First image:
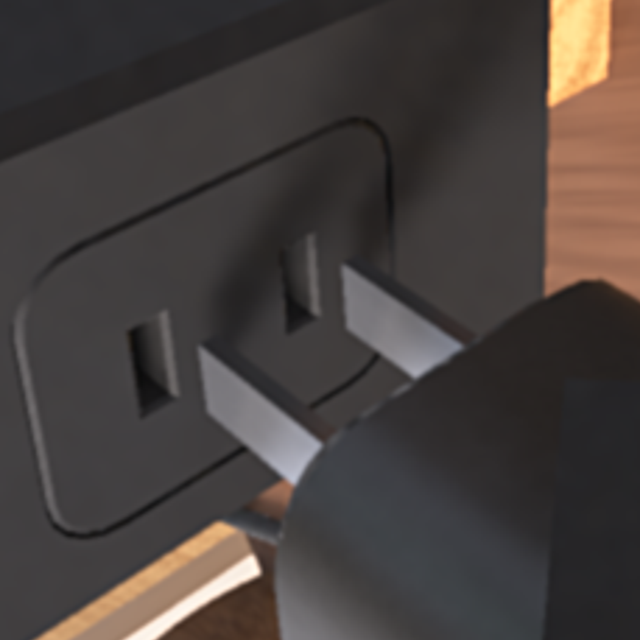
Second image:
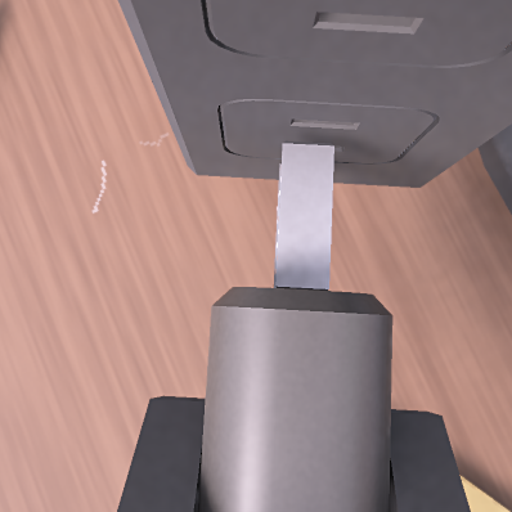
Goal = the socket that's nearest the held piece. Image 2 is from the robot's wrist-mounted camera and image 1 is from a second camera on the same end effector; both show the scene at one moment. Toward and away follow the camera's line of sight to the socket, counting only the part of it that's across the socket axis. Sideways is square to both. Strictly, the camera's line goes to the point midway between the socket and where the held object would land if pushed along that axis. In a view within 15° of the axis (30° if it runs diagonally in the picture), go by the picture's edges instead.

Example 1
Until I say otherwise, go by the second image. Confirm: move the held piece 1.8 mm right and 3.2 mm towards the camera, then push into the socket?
Yes. It's already straight, so go ahead.
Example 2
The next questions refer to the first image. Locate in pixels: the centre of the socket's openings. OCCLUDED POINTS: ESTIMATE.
[229, 323]
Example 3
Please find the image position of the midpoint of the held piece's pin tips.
[281, 328]
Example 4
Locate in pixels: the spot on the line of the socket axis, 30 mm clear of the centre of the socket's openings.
[524, 551]
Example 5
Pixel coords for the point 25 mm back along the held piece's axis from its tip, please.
[522, 510]
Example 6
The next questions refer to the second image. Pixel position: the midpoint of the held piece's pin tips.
[305, 153]
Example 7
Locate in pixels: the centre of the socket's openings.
[319, 136]
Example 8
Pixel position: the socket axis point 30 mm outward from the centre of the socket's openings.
[309, 380]
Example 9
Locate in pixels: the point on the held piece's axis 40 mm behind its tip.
[291, 477]
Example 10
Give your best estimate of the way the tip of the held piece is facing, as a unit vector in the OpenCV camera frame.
[0.05, -0.98, 0.19]
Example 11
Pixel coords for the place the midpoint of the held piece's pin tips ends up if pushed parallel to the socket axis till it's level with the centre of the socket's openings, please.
[305, 141]
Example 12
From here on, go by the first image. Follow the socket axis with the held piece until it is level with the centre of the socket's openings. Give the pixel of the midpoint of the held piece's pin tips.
[268, 319]
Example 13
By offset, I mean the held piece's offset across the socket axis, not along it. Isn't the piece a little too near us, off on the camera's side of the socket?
No
